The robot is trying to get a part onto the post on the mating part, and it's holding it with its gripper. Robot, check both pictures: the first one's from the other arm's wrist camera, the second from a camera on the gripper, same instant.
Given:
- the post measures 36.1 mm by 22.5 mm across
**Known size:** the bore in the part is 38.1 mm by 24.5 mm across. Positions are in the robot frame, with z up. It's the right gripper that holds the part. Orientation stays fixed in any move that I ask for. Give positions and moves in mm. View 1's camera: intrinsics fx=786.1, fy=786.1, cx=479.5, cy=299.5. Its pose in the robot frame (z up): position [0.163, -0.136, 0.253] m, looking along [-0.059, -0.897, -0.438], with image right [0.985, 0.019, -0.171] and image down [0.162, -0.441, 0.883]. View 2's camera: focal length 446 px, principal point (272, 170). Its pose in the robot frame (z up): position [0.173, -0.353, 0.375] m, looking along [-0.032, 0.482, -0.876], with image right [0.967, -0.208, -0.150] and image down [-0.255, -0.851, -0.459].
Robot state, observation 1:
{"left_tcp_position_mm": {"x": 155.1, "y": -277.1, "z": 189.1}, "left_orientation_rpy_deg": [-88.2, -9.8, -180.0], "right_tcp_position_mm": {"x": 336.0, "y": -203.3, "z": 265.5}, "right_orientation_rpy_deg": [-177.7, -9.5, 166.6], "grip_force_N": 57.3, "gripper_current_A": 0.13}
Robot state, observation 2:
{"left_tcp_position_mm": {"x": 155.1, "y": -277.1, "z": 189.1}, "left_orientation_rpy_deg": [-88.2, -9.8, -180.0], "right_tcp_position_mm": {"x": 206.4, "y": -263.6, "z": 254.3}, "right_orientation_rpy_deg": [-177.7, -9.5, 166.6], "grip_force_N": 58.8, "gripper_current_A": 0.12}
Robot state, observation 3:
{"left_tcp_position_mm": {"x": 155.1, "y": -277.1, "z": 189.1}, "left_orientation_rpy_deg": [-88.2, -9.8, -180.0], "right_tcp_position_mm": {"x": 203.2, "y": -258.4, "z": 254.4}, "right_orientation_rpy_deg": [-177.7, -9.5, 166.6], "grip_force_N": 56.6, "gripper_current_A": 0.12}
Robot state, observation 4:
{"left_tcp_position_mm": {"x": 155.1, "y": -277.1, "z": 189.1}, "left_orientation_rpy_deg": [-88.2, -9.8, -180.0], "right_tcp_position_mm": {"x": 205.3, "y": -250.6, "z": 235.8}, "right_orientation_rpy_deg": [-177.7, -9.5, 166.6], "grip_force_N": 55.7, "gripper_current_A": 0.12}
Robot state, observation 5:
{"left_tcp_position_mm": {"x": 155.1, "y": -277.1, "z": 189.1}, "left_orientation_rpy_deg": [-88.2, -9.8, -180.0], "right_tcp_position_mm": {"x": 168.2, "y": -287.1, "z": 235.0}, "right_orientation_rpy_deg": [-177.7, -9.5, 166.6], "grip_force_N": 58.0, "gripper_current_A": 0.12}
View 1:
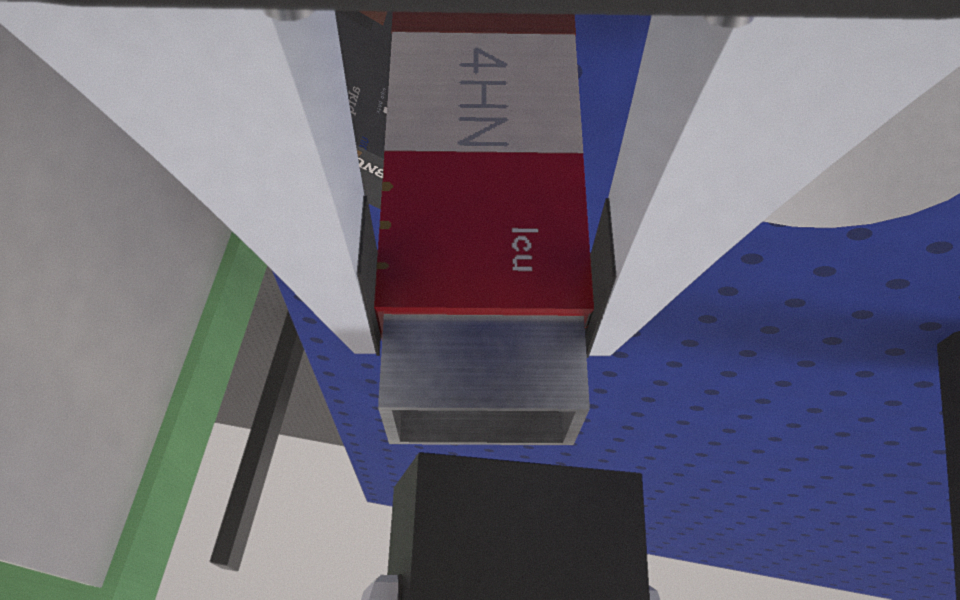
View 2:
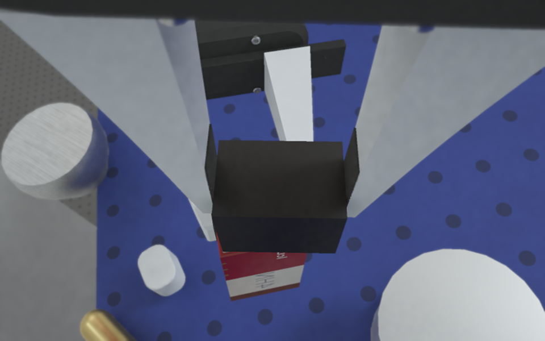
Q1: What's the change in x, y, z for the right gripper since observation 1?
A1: {"x": -167.8, "y": -83.8, "z": -30.5}

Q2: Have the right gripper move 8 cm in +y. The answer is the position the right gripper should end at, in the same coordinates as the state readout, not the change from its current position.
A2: {"x": 168.2, "y": -207.1, "z": 235.0}

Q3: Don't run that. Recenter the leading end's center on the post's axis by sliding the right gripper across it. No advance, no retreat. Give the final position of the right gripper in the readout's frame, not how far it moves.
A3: {"x": 162.5, "y": -276.4, "z": 236.0}

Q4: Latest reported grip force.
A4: 58.0 N
